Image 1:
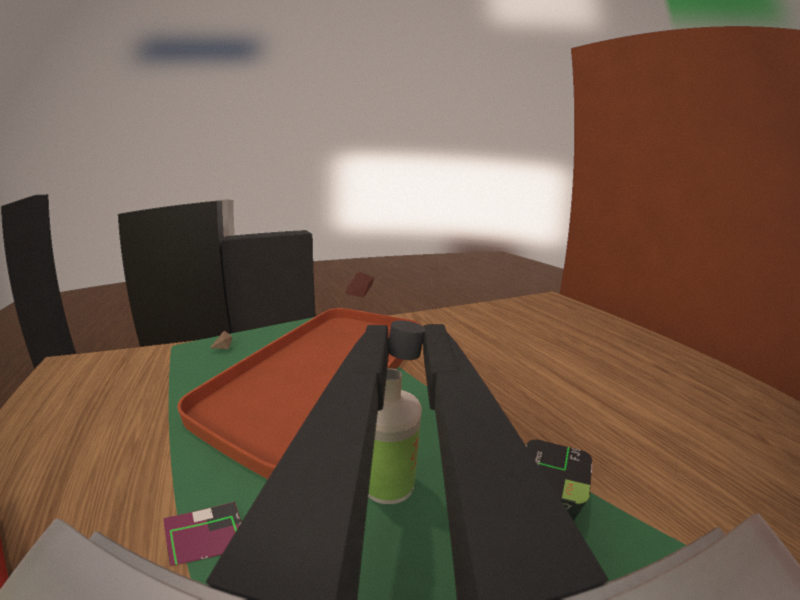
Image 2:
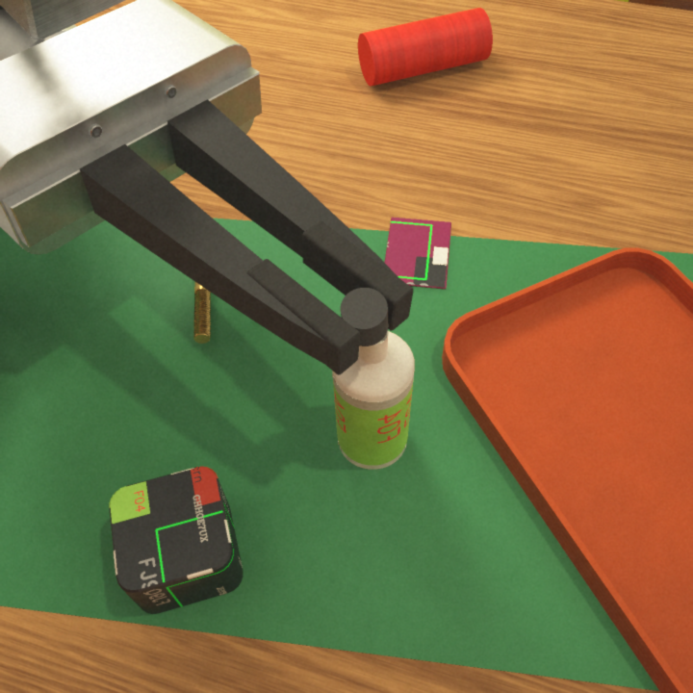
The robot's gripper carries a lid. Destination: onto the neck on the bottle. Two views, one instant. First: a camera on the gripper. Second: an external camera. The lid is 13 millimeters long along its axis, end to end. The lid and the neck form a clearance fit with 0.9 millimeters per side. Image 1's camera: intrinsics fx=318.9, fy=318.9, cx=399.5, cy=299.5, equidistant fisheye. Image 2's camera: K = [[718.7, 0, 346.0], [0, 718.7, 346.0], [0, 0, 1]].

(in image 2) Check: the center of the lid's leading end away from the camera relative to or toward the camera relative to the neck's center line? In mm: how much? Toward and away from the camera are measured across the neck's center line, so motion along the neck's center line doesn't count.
Toward, 5.0 mm
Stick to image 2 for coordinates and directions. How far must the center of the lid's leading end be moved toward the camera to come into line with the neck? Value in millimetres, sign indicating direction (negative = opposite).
-5.0
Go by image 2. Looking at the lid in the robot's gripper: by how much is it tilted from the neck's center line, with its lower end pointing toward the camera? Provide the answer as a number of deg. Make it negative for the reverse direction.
-9
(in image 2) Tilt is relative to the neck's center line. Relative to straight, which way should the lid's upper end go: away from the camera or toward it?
Its upper end should go away from the camera.
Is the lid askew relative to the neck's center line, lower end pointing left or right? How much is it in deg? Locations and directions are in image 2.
Right, 2°
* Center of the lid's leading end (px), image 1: (403, 353)
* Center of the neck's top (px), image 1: (390, 374)
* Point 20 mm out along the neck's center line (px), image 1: (391, 334)
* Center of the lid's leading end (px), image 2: (365, 326)
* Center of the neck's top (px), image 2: (373, 332)
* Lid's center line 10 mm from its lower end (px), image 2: (364, 312)
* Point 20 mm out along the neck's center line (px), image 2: (373, 296)
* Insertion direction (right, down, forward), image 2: [0.03, 0.57, 0.82]
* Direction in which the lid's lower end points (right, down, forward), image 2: [0.06, 0.44, 0.90]
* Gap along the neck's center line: 10.3 mm
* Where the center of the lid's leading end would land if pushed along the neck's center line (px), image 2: (365, 344)
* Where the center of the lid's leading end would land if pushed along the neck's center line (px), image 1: (402, 372)
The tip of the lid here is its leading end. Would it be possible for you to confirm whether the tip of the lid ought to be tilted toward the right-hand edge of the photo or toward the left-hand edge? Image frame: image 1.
It ought to be tilted toward the right-hand edge.
